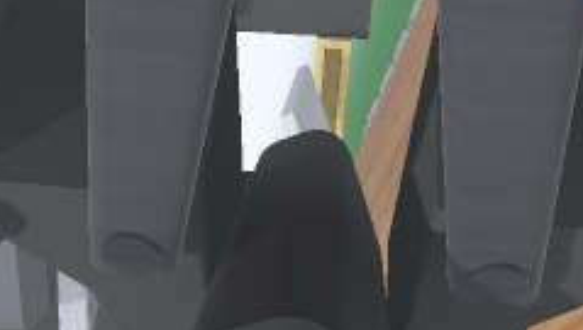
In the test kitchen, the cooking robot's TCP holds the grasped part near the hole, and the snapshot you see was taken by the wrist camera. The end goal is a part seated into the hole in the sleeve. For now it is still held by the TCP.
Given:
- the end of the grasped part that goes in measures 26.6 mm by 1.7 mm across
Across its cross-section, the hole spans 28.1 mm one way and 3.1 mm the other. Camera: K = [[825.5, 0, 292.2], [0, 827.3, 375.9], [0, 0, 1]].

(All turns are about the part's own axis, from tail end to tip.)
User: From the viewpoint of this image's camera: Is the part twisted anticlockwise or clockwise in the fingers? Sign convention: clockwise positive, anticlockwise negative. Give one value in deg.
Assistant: -23
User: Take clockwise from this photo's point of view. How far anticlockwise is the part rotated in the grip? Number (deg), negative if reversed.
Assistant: 23
